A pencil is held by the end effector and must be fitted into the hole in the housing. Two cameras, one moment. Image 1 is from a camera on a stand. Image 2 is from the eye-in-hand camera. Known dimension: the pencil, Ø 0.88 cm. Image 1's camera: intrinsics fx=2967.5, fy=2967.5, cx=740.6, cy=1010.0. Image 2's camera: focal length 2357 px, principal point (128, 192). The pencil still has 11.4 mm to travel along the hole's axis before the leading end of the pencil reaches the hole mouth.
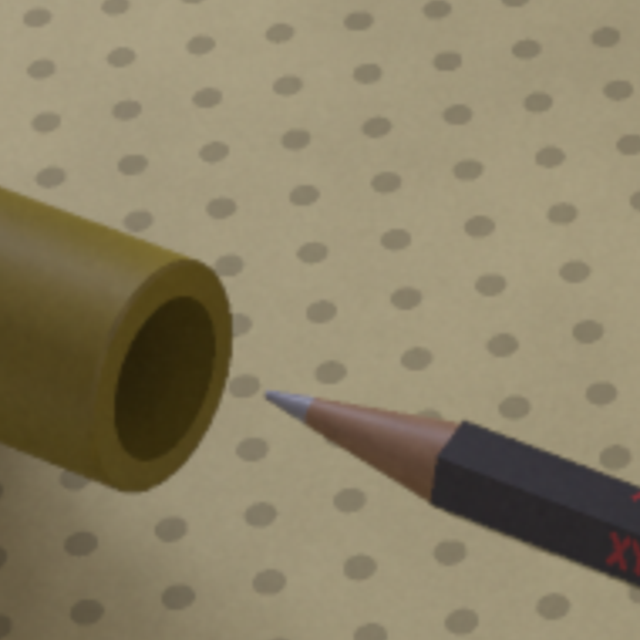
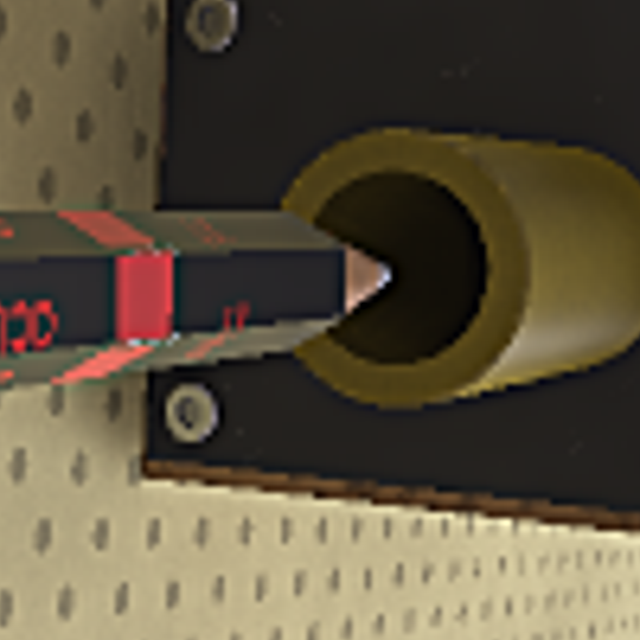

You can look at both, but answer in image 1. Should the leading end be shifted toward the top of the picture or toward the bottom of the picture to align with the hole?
Down
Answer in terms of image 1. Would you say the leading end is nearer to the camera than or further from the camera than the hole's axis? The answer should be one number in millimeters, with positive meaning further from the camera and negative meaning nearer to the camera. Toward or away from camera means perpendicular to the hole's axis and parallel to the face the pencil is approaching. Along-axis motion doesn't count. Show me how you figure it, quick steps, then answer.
Image 1: leading end at (267, 394), hole at (165, 379)
Image 2: leading end at (385, 274), hole at (393, 267)
Let g be the gap along the axis, d the offset away from image 1's camera, and s the offset downward in image 1
s ≈ -1.9 mm
In image 1 it looks 8.4 mm out along the axis: 0.86 g + 0.51 d = 8.4
In image 2 it looks 0.6 mm out along the axis: 0.32 g + 0.83 d + 0.46 s = 0.6
Solving: g = 11.3 mm, d = -2.6 mm
So: -2.6
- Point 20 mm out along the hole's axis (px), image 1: (356, 453)
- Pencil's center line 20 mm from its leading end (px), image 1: (465, 471)
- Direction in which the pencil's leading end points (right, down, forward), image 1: [-0.88, -0.38, 0.28]
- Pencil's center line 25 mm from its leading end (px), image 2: (256, 283)
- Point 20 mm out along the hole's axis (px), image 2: (301, 273)
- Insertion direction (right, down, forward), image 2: [0.42, 0.01, 0.91]
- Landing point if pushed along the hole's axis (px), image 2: (433, 271)
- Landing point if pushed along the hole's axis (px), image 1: (158, 352)
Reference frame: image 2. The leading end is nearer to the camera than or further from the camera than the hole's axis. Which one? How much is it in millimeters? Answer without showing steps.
Nearer, 3.2 mm
